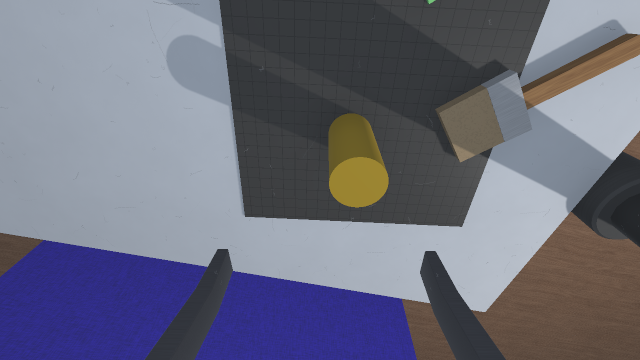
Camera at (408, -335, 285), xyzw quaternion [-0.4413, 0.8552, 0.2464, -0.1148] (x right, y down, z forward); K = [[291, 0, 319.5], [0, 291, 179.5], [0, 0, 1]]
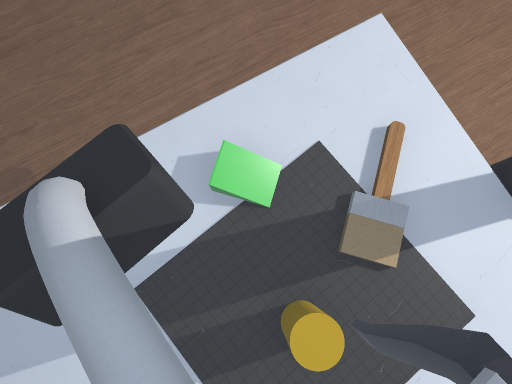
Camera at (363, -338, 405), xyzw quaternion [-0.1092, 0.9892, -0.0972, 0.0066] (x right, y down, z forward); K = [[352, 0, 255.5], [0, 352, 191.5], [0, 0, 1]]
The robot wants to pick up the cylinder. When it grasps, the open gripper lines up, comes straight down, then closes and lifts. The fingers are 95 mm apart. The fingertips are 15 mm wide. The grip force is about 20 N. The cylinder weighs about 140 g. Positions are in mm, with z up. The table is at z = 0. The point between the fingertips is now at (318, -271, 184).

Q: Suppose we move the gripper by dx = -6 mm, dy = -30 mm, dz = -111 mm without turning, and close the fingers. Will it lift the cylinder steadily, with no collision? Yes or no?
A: No

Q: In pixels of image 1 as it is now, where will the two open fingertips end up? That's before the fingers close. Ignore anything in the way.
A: (301, 144) and (421, 145)

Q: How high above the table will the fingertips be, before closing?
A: 72 mm

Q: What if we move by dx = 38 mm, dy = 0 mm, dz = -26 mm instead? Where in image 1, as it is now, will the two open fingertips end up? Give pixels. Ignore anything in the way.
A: (192, 179) and (375, 180)

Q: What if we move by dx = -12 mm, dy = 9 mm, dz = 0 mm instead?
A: (235, 280) and (417, 282)

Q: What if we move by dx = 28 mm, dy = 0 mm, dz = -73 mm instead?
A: (232, 153) and (373, 154)

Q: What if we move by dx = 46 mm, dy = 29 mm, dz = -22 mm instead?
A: (141, 200) and (320, 201)

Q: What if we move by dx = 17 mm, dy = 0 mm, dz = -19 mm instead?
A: (218, 214) and (398, 216)

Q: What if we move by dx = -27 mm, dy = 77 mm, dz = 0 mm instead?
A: (173, 334) and (326, 337)

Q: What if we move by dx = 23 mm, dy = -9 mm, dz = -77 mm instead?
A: (248, 149) and (388, 149)

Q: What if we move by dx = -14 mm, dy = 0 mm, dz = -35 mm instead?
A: (262, 231) and (416, 232)
